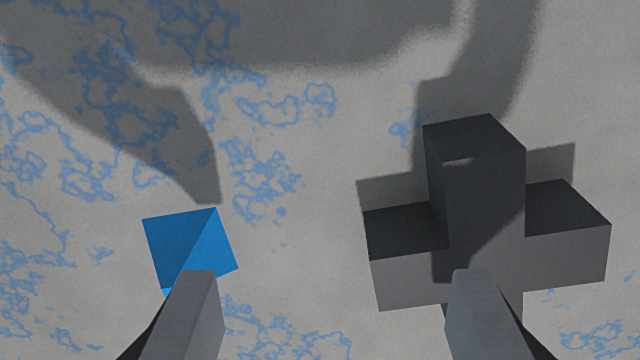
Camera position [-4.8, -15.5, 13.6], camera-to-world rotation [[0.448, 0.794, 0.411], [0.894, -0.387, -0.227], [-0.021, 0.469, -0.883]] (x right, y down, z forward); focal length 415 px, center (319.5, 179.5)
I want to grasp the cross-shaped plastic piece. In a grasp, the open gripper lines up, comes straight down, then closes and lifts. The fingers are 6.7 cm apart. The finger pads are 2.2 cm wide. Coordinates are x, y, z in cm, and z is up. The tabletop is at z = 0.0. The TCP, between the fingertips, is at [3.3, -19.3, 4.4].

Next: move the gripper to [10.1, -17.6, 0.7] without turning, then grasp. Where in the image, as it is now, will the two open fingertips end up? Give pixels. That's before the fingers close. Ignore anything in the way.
[357, 333] and [513, 333]

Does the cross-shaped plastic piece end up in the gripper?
No

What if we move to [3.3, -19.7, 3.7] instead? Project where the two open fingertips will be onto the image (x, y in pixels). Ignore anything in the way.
[213, 289] and [428, 289]

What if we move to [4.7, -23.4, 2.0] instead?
[165, 314] and [338, 314]

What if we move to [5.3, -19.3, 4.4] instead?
[255, 344] and [468, 344]

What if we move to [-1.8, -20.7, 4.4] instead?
[66, 184] and [328, 181]

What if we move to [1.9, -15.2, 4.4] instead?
[321, 217] and [582, 215]
